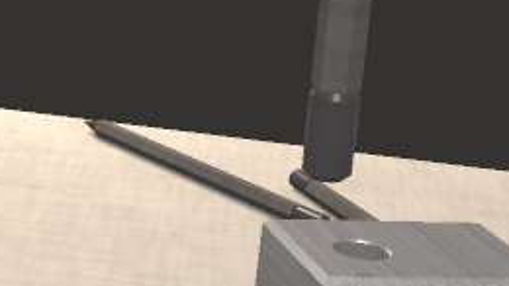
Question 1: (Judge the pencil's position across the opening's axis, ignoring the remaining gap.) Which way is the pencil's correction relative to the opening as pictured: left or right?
Right
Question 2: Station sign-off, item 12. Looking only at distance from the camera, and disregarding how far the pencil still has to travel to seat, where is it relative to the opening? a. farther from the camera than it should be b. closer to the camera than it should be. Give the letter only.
a
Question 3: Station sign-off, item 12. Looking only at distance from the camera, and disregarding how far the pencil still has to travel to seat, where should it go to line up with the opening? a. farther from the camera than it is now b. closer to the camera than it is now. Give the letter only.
b
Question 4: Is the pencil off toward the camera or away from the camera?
away from the camera
